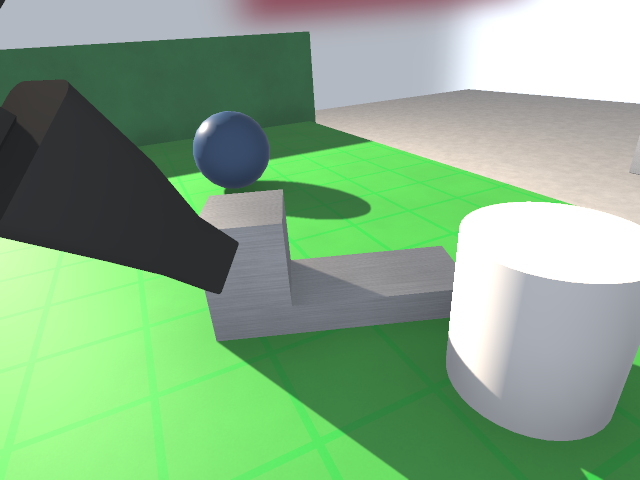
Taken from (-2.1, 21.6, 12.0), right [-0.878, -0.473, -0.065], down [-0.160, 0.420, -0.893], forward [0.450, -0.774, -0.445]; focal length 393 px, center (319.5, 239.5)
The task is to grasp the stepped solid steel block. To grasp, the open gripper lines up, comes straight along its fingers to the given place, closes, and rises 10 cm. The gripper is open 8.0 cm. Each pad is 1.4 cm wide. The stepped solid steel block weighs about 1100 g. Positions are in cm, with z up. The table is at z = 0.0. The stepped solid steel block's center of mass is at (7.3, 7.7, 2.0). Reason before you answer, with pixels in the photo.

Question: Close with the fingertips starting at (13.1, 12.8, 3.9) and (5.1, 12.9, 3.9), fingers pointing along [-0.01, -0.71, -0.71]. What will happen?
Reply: Open fingertips: (122, 265) and (270, 310)
Their height above the table: 3.9 cm
Way in: clear.
Between the pads: nothing. They close 1.0 cm to the side of it.
Answer: The fingers miss it, and close on air.
